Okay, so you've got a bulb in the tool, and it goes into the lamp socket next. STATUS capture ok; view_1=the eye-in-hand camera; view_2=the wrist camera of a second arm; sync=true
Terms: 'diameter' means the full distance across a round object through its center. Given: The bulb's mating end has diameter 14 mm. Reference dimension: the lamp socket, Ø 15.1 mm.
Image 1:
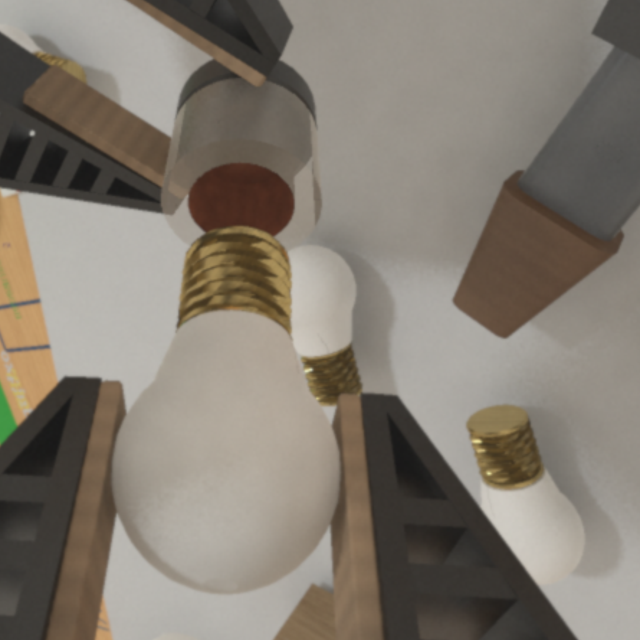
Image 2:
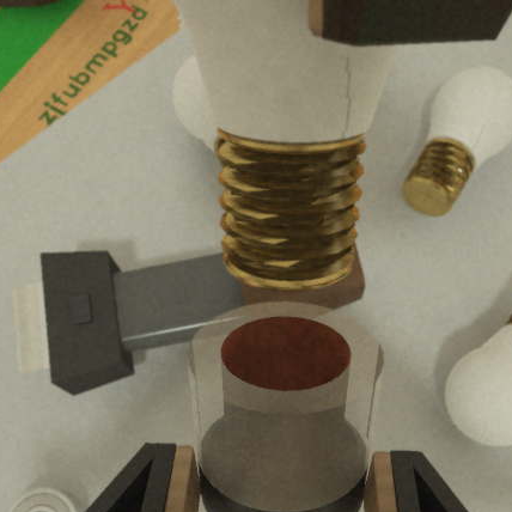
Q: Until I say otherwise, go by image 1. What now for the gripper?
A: It's lined up and straight, so slide it straight in.
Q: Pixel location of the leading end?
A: (237,262)
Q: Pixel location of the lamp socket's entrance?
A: (241,205)
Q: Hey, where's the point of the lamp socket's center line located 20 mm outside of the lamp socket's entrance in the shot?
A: (234,315)
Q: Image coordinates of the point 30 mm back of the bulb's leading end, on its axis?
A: (225,480)
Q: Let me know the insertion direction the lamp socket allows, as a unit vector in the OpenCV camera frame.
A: [0.04, -0.71, 0.70]
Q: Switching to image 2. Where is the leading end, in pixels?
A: (288,262)
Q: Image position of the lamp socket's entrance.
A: (285,350)
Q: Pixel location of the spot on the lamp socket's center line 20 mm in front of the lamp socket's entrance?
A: (290,178)
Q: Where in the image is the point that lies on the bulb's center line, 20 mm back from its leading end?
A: (294,45)
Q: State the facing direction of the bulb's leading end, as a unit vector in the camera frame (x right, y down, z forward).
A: [-0.02, 0.81, 0.58]
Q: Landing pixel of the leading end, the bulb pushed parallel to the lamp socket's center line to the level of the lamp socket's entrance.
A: (285,350)
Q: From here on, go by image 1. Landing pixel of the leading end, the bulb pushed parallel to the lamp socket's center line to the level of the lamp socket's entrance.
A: (241,205)
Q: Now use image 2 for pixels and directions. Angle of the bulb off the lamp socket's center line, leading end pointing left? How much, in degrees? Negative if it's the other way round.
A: 0
